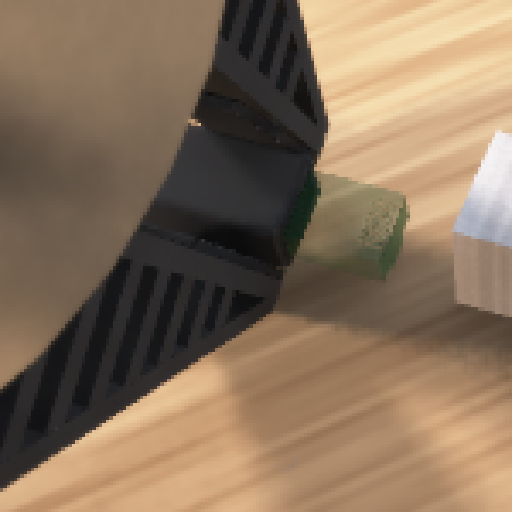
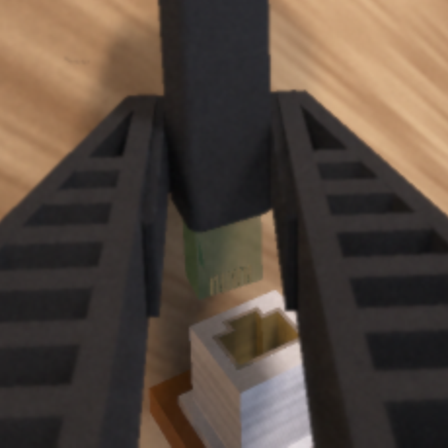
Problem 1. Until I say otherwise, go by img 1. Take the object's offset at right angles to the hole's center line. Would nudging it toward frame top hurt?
No
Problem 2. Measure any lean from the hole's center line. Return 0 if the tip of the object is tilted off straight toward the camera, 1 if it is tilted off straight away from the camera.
1
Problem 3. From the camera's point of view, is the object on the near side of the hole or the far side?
The far side.
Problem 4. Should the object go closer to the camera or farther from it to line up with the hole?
Closer
